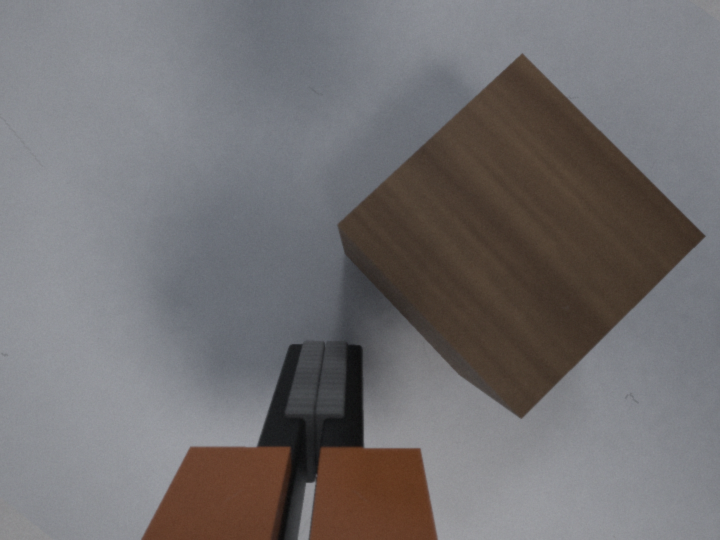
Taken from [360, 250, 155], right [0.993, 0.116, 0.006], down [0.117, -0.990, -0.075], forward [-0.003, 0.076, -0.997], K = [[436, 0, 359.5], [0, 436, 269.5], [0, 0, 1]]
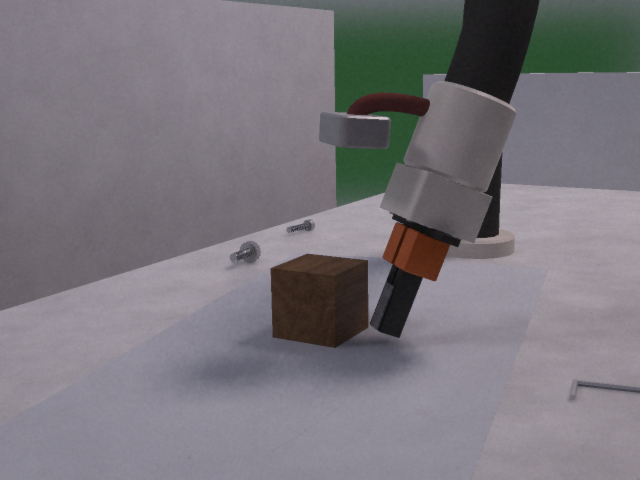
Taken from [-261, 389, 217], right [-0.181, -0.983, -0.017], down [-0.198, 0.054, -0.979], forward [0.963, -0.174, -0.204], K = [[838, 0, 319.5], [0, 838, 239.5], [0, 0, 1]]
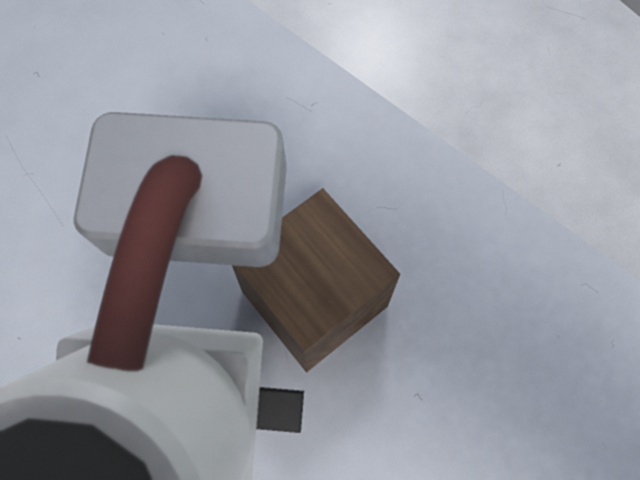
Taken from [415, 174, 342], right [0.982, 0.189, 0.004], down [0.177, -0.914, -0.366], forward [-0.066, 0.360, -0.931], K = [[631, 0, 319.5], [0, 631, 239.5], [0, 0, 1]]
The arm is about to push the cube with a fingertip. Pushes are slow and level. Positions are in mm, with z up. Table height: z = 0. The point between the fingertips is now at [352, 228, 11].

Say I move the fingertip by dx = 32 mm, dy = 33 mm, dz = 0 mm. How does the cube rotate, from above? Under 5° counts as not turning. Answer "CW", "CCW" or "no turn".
no turn
